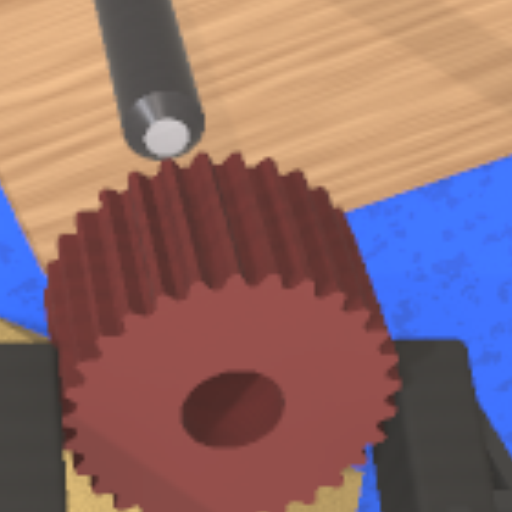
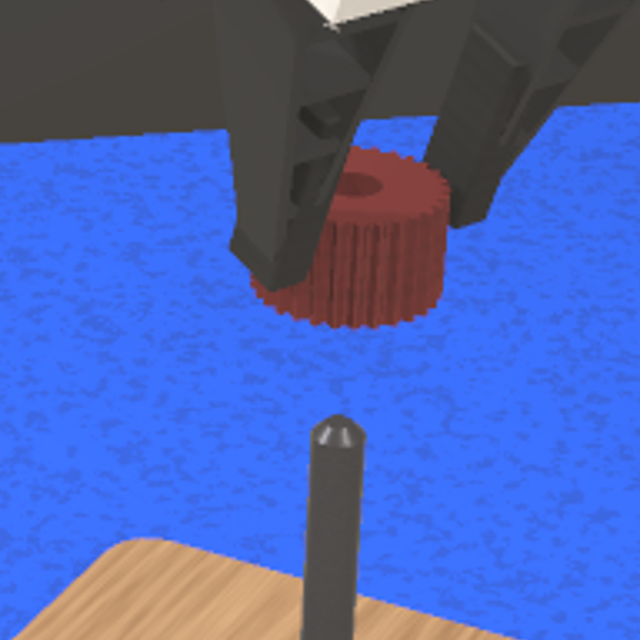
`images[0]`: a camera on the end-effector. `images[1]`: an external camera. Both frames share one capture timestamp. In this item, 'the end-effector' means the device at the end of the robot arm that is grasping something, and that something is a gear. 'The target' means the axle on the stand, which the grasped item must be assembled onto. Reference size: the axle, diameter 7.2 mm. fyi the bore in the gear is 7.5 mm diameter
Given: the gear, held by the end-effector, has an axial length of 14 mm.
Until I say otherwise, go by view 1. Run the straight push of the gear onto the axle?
Yes. It's lined up and straight, so push it straight on.
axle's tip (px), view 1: (166, 137)
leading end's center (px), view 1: (202, 283)
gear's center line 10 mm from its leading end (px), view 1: (223, 370)
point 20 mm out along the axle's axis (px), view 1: (202, 285)
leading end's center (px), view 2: (346, 286)
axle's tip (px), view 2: (339, 421)
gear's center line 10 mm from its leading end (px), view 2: (351, 215)
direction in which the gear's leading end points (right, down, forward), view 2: [-0.08, 0.87, 0.48]
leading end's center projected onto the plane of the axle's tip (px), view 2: (339, 421)
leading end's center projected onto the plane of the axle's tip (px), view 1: (166, 137)
